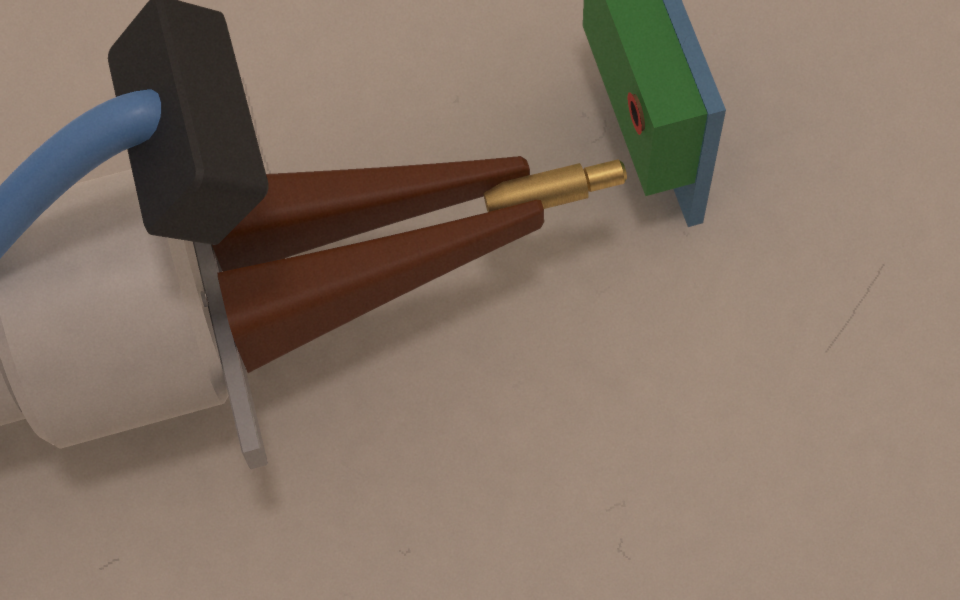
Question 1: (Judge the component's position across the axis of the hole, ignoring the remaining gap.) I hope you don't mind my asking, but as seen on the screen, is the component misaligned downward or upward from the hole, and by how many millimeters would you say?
Downward, 17.4 mm
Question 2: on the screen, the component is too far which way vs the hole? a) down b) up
a
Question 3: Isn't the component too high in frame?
No
